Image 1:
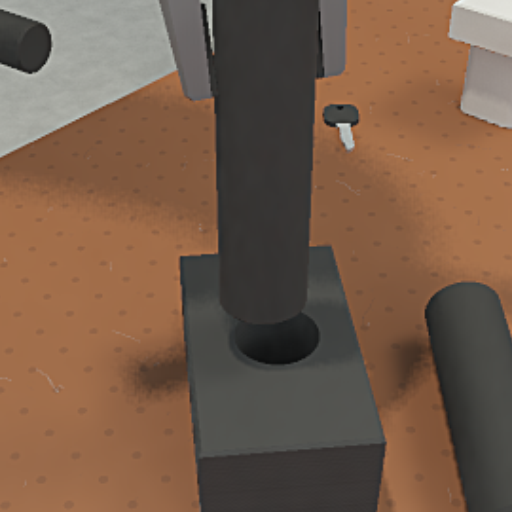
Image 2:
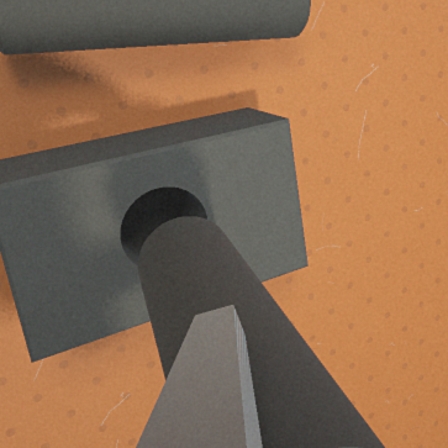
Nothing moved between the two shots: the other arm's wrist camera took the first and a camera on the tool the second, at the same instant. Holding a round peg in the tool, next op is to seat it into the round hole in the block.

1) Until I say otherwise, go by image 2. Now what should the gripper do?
Swing the round peg's back end 6° right, pivoting on its tip. Move the round peg 2 mm left and 5 mm up in the image. Then guide it straight in.
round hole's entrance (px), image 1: [276, 334]
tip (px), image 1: [263, 301]
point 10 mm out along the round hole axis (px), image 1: [277, 313]
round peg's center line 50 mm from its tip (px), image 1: [264, 164]
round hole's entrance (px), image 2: [165, 229]
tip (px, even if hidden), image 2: [185, 259]
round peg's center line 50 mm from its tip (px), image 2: [224, 341]
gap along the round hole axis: 17 mm
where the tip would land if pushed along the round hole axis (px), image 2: [171, 242]
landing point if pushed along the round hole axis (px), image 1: [262, 338]

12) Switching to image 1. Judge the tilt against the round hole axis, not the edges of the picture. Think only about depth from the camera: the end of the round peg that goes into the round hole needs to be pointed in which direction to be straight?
Away from the camera

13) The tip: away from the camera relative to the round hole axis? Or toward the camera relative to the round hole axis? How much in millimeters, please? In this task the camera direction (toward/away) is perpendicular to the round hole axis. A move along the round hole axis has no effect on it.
toward, 2 mm

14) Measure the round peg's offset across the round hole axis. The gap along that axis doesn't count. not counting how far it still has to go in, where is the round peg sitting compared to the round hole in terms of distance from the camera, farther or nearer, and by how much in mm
nearer, 2 mm
